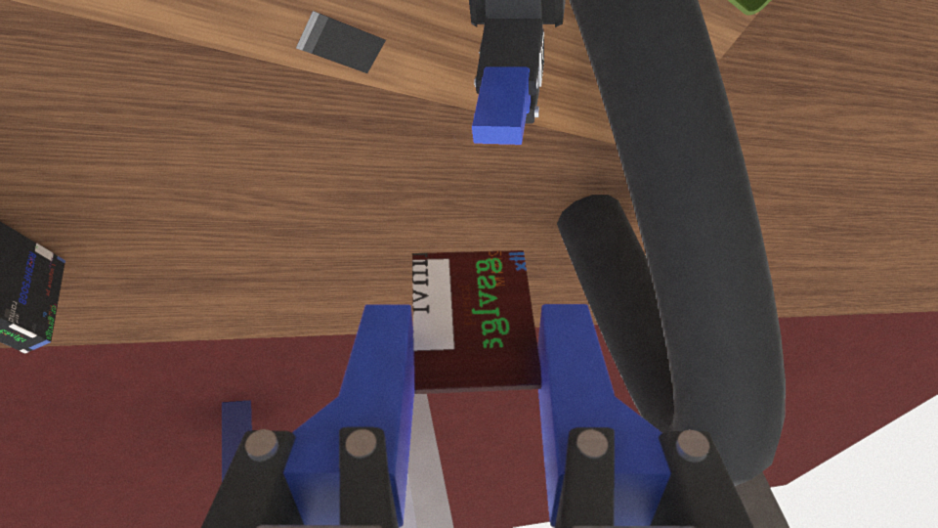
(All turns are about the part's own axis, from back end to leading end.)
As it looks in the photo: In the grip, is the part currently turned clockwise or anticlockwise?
Clockwise
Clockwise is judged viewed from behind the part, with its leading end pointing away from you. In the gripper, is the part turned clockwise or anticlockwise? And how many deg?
Clockwise, 2.9 degrees
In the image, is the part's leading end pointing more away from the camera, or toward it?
Away
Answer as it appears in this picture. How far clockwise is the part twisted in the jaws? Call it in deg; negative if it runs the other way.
2.9
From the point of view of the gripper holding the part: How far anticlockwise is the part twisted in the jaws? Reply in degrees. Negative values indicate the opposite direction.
-2.9
